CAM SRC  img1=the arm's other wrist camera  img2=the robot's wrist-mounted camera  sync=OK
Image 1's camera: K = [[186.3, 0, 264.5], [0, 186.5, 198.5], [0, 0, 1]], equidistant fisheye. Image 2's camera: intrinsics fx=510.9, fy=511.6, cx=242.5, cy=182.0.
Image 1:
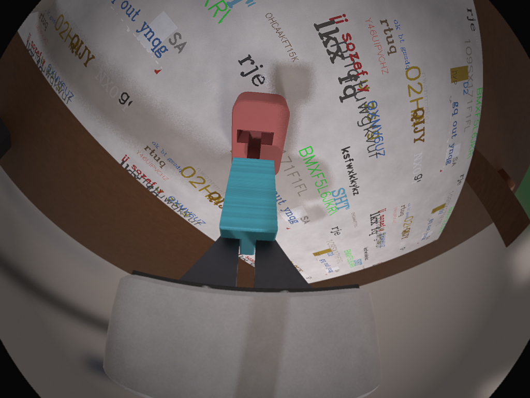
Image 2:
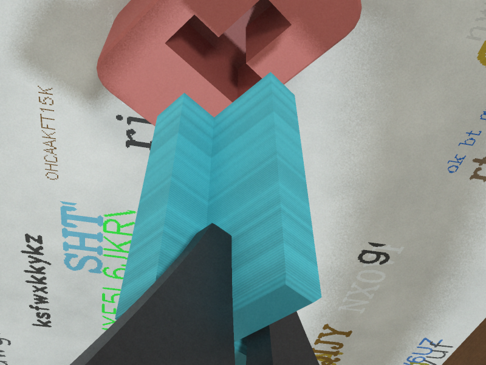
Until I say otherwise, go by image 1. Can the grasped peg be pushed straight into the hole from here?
Yes. It's lined up and straight, so guide it straight in.
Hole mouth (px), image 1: (254, 146)
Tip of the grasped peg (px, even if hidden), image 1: (252, 173)
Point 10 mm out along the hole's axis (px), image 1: (253, 151)
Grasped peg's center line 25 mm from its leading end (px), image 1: (250, 194)
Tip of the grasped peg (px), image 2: (239, 115)
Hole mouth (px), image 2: (238, 45)
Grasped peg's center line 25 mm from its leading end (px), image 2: (238, 174)
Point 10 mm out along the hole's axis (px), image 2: (238, 59)
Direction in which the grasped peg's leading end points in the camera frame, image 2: [0.00, -0.68, 0.73]
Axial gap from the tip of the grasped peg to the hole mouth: 43 mm
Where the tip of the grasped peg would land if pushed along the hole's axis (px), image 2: (239, 42)
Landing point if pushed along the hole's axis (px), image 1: (254, 147)
